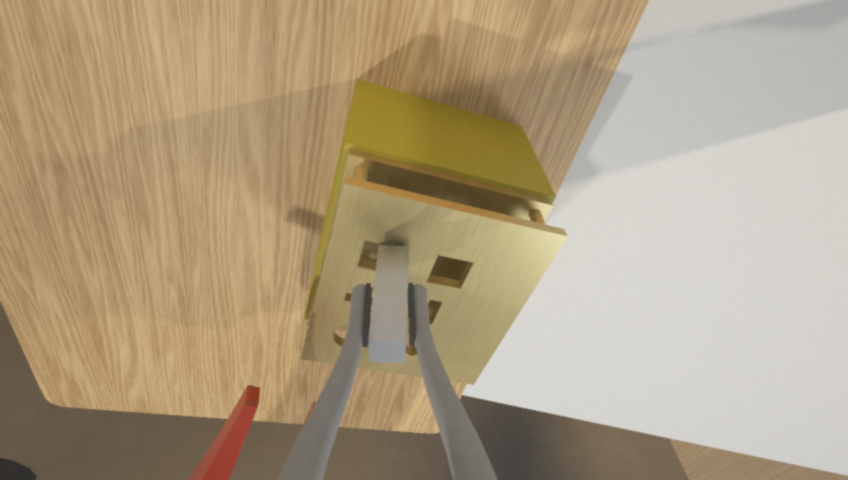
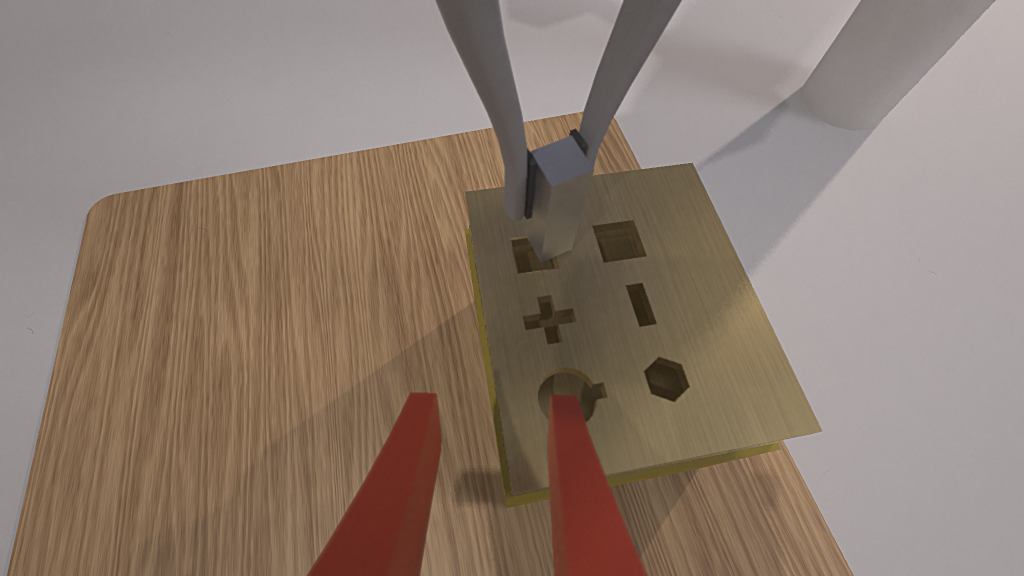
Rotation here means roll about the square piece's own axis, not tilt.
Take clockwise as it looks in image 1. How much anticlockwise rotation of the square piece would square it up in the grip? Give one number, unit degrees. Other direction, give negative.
0

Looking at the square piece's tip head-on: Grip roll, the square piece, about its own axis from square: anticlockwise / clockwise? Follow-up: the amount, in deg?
0°

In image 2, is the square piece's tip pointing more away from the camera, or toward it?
Away
